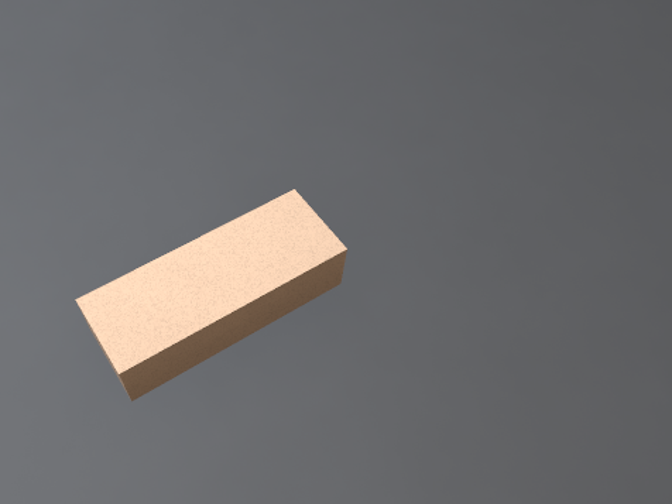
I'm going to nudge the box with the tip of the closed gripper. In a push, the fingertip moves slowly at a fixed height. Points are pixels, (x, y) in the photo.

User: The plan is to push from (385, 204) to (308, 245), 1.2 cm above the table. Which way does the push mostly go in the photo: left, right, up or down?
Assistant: left

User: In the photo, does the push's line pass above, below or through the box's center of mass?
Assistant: Through it

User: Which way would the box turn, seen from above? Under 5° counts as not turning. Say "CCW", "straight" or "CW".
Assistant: straight
